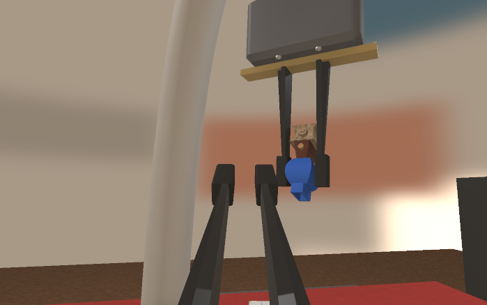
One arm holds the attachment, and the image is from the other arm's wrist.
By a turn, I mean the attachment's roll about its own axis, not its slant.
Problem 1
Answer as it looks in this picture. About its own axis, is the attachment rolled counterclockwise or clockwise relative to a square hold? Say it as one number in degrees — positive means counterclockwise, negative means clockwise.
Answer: +4
